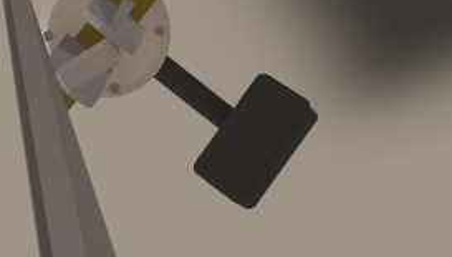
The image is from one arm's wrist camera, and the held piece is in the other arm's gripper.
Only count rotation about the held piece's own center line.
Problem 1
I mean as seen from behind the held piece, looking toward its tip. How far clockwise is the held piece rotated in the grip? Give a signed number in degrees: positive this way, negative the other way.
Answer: -19

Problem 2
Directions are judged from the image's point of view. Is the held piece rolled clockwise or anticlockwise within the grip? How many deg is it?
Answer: 19 deg clockwise

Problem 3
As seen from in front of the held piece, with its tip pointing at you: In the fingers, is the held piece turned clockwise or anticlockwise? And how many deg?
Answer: 19 deg clockwise

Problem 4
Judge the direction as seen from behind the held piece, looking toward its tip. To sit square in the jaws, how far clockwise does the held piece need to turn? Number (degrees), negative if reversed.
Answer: 19
